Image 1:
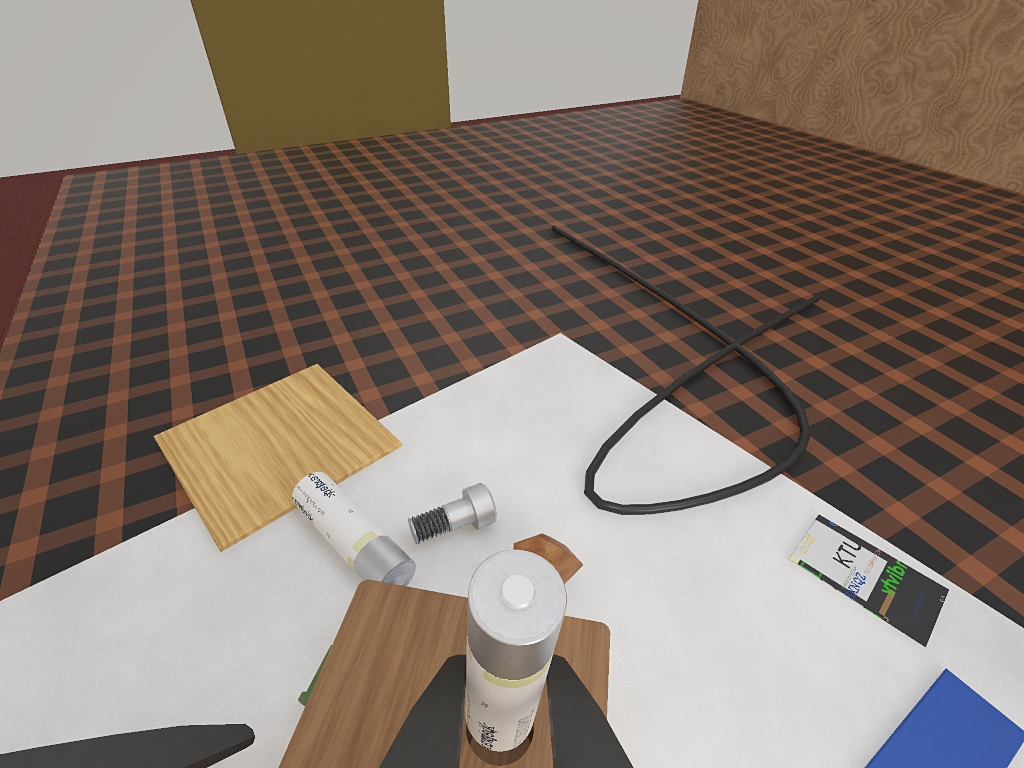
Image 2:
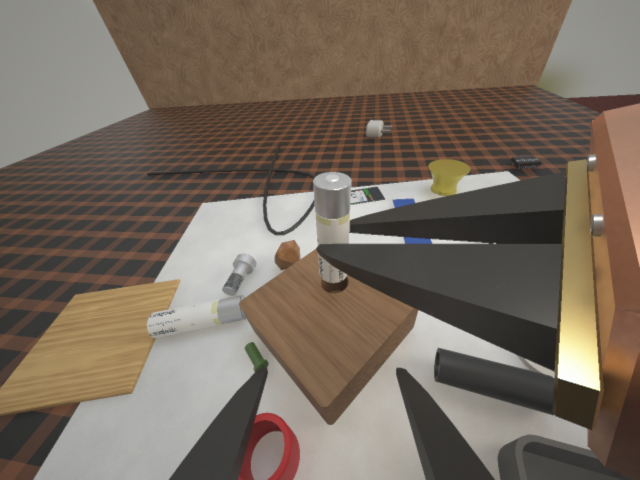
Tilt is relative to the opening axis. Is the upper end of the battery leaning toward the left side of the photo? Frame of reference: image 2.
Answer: No
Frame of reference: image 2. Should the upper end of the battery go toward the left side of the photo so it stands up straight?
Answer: Yes
